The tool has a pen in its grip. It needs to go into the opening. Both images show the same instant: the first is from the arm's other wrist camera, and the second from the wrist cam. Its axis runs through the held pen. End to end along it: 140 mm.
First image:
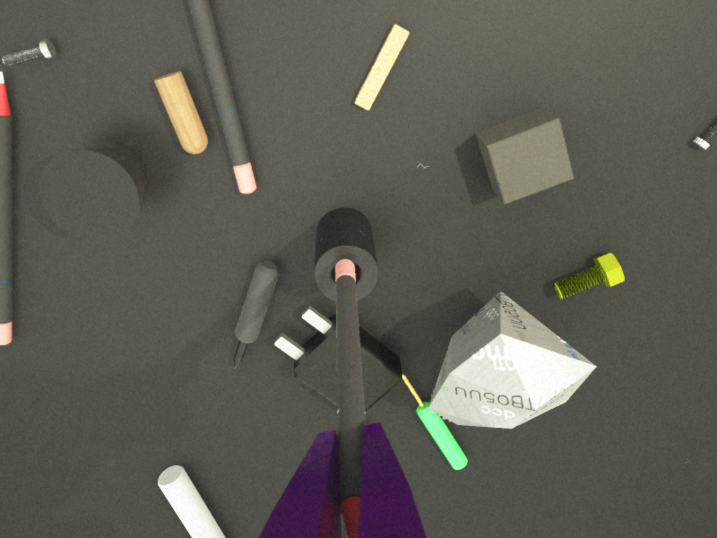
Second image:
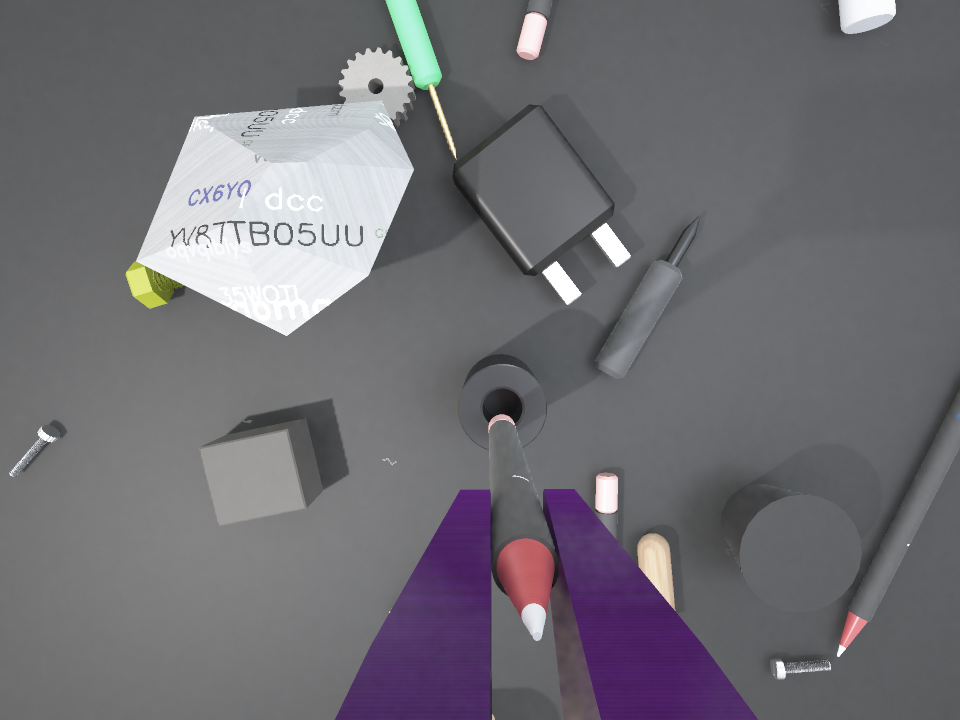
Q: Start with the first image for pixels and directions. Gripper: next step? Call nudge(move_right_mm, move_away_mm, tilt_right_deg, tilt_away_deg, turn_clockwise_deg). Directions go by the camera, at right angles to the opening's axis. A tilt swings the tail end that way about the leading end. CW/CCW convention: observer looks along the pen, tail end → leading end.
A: nudge(0.5, 5.4, 0, -3, 0)
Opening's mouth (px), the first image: (346,275)
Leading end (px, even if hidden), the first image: (344,266)
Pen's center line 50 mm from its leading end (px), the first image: (347,335)
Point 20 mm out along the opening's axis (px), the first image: (347,298)
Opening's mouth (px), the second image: (502,408)
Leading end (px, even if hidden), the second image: (501,427)
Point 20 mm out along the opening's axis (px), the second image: (503,419)
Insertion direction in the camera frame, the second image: [0.02, -0.08, 1.00]
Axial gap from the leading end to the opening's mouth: 2.1 mm
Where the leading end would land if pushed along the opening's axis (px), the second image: (501,425)
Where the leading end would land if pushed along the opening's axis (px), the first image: (344,264)
